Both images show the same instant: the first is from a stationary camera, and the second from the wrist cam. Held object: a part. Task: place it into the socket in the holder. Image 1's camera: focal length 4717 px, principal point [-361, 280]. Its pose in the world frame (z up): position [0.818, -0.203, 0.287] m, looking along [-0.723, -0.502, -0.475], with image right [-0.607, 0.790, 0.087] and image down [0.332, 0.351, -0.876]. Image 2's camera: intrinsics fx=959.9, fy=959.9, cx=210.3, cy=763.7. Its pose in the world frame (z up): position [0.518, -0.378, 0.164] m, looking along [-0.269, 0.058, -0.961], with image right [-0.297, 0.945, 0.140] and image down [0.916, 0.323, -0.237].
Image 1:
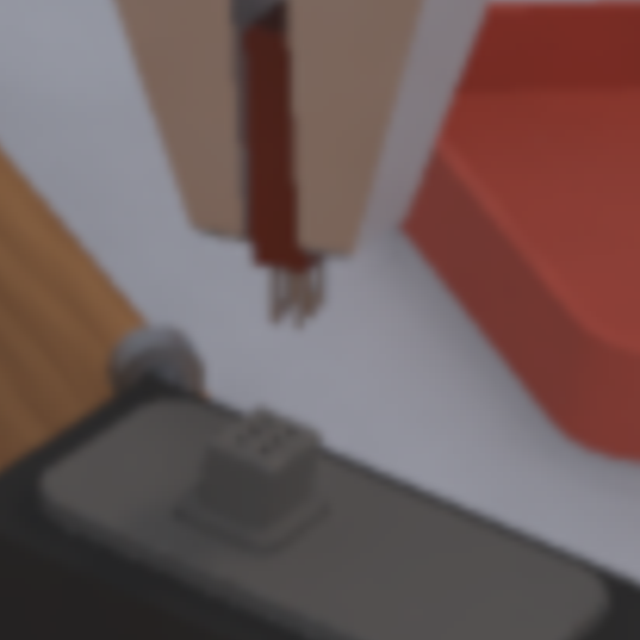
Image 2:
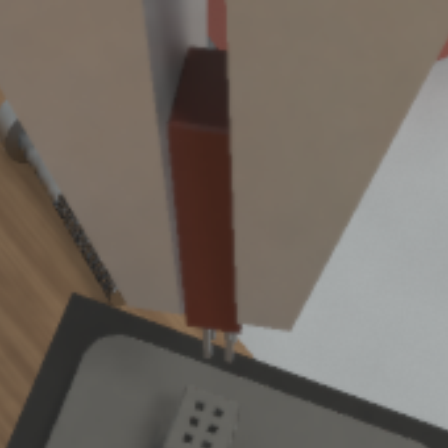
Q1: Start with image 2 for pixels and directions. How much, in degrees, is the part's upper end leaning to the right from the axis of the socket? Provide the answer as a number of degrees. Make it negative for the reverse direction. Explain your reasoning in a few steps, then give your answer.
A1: Tip at [223, 338]
30 mm back along its center line: [213, 108]
If it were straight, that would be at [275, 110]
The difference has a component of 61.5 px to the left
At about 11.58 px/mm, that's 61.5 / 11.58 = 5.3 mm
Its upper end leans asin(5.3 / 30) = 10° that way, so its tip points to the right
Answer: -10
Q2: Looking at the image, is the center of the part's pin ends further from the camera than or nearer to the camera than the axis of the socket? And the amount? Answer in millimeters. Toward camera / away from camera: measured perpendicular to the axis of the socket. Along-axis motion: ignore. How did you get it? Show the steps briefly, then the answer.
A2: Image 2: tip at [223, 338], socket at [203, 425]
Image 1: tip at [299, 314], socket at [265, 435]
Let g be the gap along the axis, d the offset away from image 2's camera, and s the offset to the right in image 2
s ≈ 0.0 mm
In image 2 it looks 9.8 mm out along the axis: 0.56 g + 0.83 d = 9.8
In image 1 it looks 12.4 mm out along the axis: 0.87 g + 0.46 d - 0.17 s = 12.4
Solving: g = 12.5 mm, d = 3.4 mm
Answer: Further, 3.4 mm
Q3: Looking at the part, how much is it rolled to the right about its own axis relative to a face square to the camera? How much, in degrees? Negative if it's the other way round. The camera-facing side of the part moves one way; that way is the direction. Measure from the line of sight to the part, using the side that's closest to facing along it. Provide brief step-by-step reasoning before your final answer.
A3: Across its tip, its midline runs from [209, 336] to [237, 340]
Square to the camera, that would run from [209, 339] to [237, 337]
So it's rolled about 14° to the left
Answer: -14
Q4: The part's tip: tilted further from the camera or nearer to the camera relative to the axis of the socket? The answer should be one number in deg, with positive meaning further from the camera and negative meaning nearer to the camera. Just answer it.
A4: 2
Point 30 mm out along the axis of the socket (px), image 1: [312, 169]
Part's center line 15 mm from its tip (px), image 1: [295, 176]
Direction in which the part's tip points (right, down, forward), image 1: [0.08, 0.90, 0.42]
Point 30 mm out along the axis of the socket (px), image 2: [243, 249]
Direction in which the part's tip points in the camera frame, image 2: [0.04, 0.24, 0.97]
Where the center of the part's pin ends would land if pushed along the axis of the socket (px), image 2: [208, 402]
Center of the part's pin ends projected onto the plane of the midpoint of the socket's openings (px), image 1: [280, 421]
